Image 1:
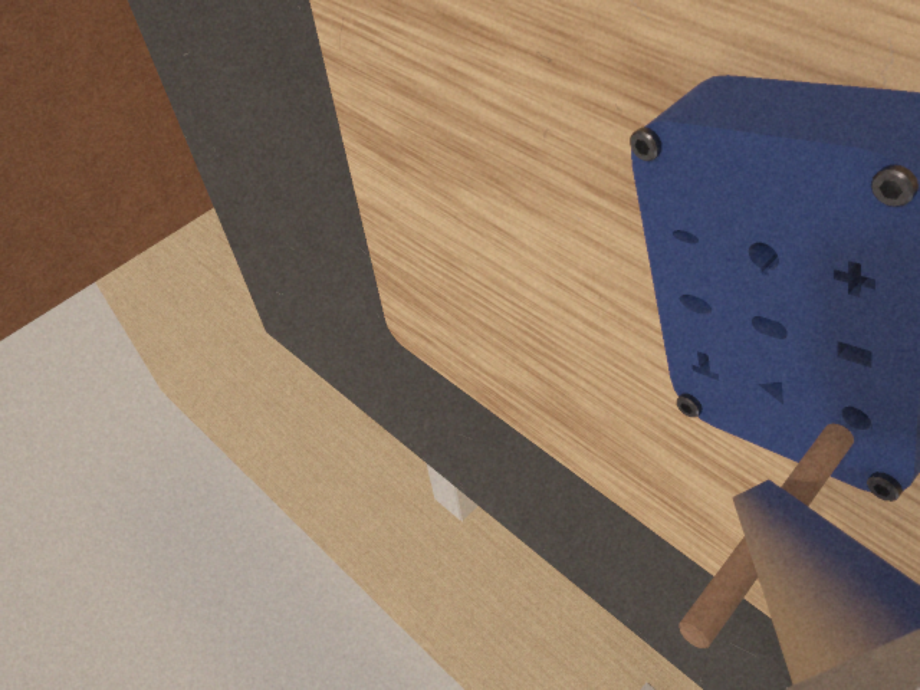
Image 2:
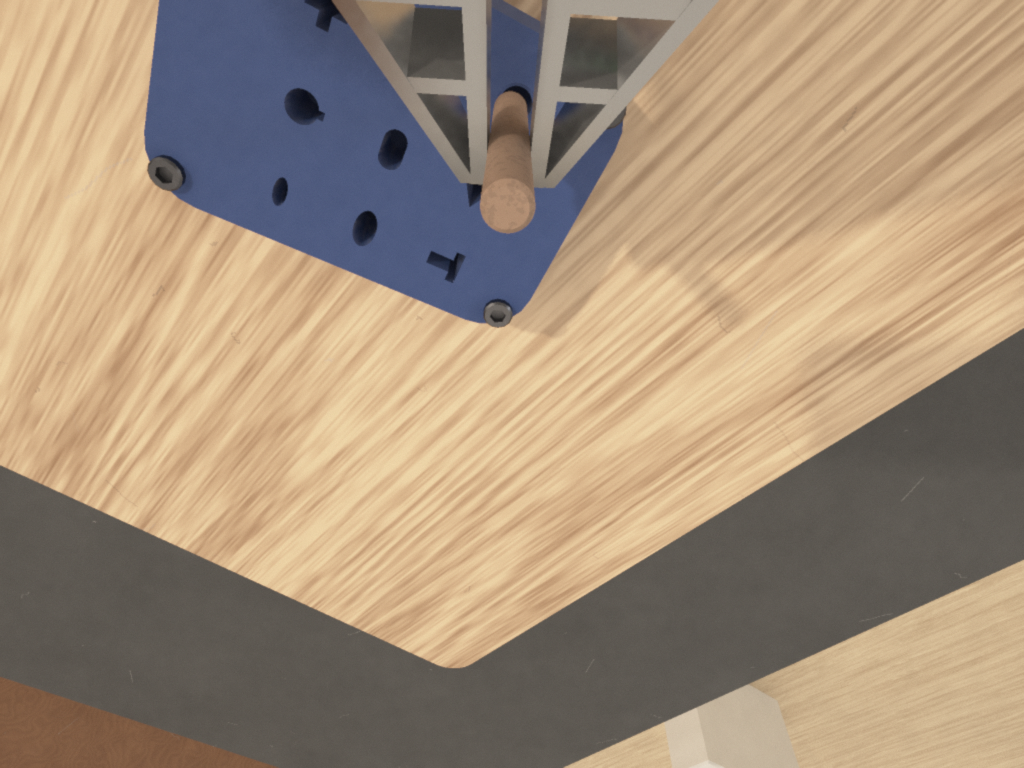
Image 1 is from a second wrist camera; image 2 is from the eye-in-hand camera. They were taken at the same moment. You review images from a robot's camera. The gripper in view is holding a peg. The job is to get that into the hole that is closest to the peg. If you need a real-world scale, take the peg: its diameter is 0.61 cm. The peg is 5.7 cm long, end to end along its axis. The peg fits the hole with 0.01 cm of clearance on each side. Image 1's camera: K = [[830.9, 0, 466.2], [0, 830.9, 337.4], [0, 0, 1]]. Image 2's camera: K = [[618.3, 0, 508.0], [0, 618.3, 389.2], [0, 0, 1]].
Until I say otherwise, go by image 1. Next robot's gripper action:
Tilt the peg's tail end 2.1° left, pivoting on its leading end. Shift the peg 1 mm to the far side. Then slide it straight in.
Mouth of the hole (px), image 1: [854, 420]
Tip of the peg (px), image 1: [840, 433]
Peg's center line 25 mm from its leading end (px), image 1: [780, 515]
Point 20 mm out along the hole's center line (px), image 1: [804, 482]
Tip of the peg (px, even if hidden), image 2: [510, 109]
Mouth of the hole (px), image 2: [515, 104]
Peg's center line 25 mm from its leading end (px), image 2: [509, 140]
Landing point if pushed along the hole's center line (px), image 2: [510, 102]
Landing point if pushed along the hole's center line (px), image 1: [854, 416]

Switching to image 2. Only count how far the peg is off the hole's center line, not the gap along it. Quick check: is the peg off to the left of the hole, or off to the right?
It's off to the left.

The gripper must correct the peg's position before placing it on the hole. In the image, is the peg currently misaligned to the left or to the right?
To the left
